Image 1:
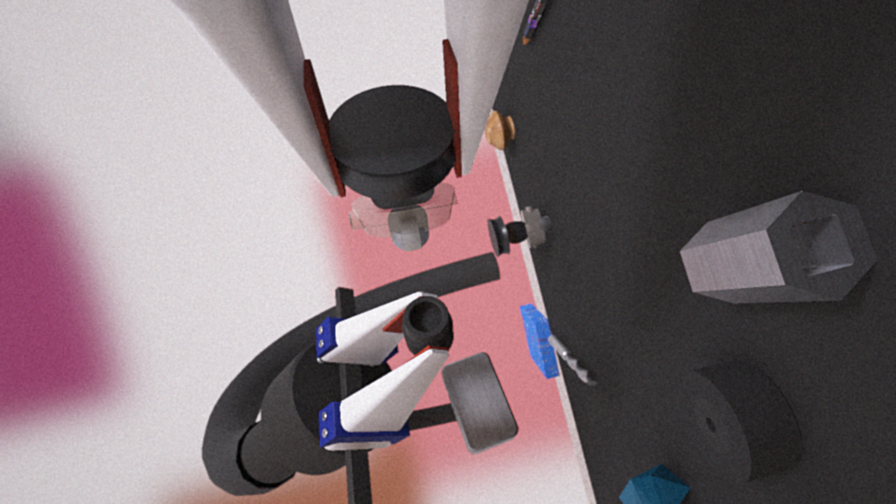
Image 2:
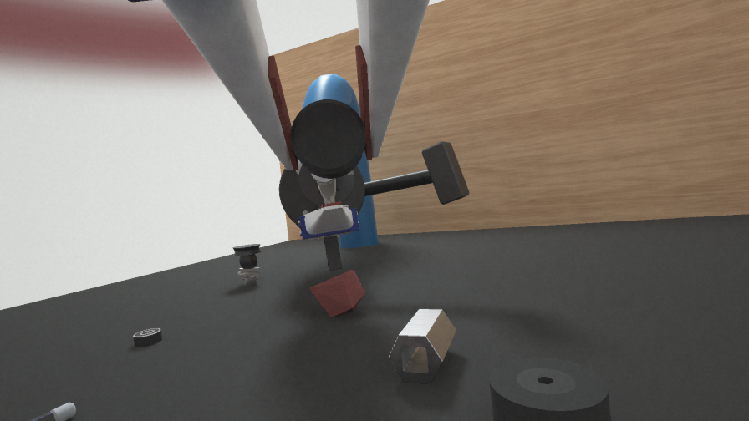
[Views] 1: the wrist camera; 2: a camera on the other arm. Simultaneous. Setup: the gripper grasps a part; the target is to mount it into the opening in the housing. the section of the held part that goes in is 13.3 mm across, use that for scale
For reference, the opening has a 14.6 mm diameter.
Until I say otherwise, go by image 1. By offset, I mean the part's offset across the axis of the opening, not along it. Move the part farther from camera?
No
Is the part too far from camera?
Yes
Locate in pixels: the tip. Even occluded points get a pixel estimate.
(410, 235)
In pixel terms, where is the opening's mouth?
(426, 315)
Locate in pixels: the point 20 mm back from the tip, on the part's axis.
(403, 198)
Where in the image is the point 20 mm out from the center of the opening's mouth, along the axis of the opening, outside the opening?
(422, 294)
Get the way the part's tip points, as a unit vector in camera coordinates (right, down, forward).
[0.04, 0.55, 0.83]
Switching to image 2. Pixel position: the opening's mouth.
(330, 149)
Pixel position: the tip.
(323, 169)
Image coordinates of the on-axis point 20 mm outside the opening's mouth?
(332, 158)
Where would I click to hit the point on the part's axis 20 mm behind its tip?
(325, 174)
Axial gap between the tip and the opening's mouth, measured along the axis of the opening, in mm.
53.7 mm
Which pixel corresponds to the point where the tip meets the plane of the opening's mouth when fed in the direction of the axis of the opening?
(317, 150)
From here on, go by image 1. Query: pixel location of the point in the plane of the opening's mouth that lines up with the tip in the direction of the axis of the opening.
(423, 306)
